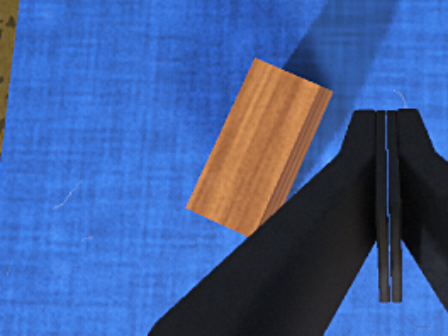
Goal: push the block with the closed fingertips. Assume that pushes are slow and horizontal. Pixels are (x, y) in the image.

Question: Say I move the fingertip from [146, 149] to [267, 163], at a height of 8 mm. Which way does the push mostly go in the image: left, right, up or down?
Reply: right

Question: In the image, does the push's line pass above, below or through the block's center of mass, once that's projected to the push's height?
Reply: Below it

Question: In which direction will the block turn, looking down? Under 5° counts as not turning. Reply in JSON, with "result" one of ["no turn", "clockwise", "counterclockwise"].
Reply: {"result": "counterclockwise"}
